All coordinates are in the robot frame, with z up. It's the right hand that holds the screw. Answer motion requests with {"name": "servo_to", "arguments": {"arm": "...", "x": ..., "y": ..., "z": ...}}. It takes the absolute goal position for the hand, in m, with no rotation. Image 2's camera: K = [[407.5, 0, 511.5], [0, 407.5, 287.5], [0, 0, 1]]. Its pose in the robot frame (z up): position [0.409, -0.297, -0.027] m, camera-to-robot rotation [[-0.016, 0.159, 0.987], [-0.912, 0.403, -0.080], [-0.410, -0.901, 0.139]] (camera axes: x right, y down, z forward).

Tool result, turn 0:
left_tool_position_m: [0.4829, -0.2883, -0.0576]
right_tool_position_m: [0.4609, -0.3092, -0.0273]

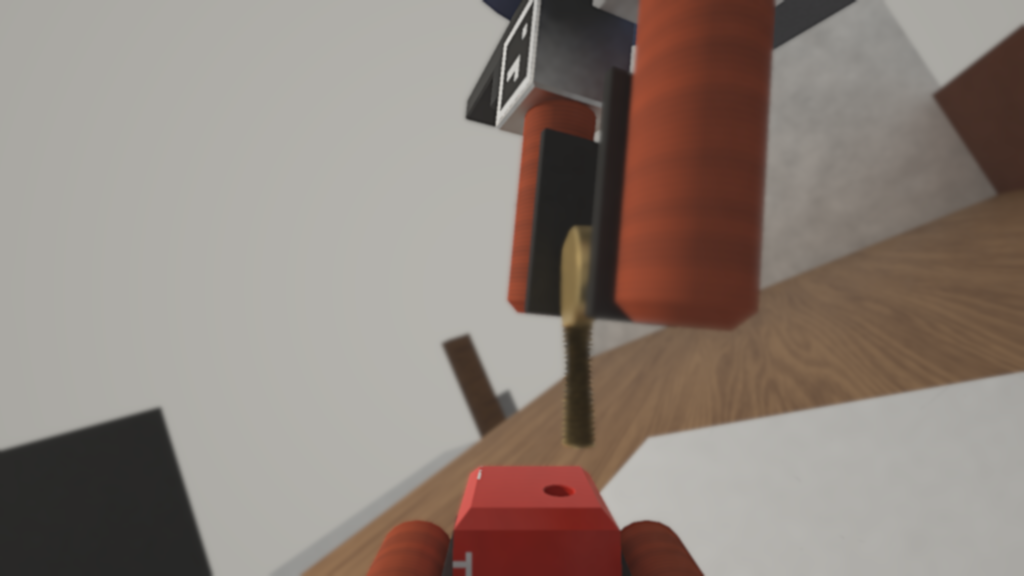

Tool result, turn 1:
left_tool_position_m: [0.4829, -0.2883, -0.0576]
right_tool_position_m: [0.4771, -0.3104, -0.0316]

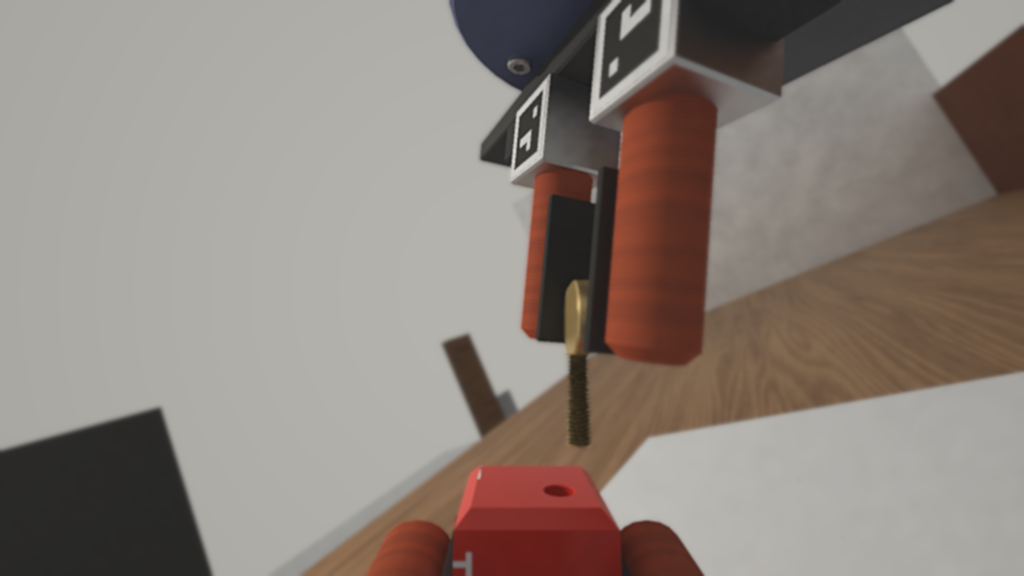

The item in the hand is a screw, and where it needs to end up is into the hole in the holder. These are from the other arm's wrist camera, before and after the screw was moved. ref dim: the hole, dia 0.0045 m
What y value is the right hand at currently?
-0.3104
